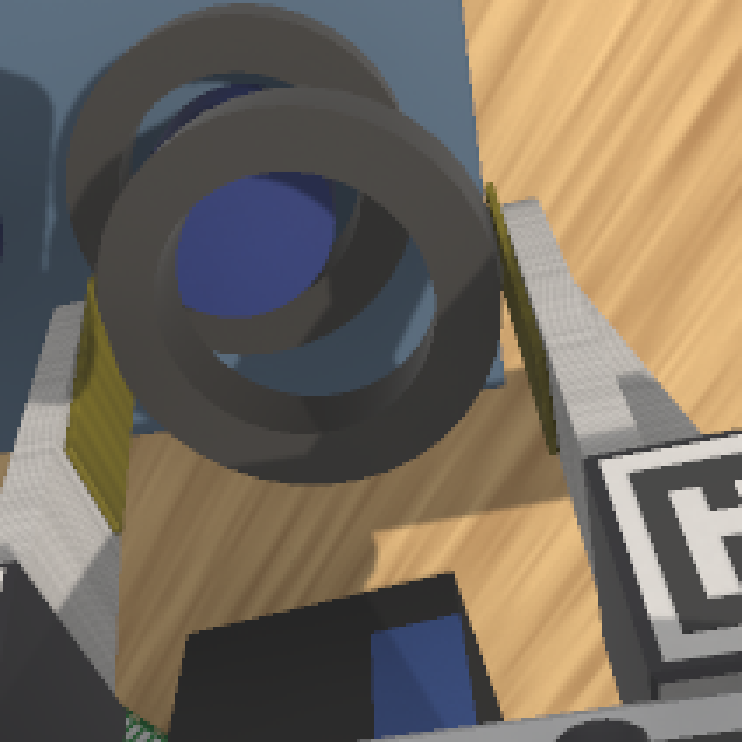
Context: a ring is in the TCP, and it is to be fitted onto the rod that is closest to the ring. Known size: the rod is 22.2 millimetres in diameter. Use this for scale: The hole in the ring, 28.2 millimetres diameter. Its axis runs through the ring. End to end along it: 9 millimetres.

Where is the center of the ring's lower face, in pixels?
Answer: [304, 277]
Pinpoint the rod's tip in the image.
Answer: [231, 222]
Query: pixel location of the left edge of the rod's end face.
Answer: [129, 204]
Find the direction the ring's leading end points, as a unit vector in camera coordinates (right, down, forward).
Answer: [0.22, -0.40, 0.89]
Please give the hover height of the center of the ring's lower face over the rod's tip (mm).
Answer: 2.6 mm
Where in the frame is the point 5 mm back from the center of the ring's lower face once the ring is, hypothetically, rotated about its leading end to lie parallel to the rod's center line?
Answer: [303, 295]
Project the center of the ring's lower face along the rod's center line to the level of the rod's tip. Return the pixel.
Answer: [305, 268]
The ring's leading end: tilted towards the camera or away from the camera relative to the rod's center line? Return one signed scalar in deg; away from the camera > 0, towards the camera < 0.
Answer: -2
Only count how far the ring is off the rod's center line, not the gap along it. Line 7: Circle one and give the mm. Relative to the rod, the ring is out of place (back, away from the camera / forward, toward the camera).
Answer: Back, away from the camera, 3.8 mm
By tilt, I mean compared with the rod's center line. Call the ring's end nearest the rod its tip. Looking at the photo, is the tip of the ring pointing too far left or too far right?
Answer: It's pointing too far right.
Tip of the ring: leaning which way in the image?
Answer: Right
